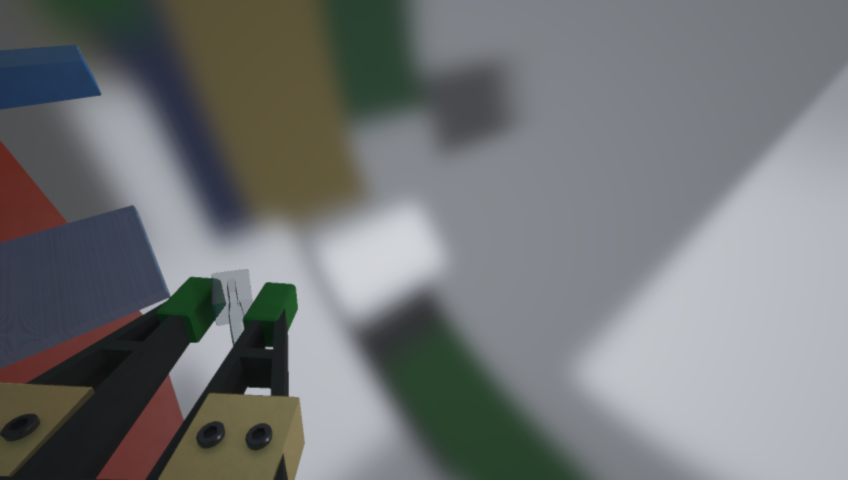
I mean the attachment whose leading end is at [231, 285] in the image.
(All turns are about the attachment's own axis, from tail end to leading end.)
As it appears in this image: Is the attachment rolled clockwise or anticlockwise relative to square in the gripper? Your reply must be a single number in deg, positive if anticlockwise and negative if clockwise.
25

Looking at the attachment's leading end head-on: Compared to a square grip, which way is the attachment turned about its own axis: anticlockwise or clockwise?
Anticlockwise

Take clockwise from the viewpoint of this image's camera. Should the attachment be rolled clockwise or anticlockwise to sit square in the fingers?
Clockwise

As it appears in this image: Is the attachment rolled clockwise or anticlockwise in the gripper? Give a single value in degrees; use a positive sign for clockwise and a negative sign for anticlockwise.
-25
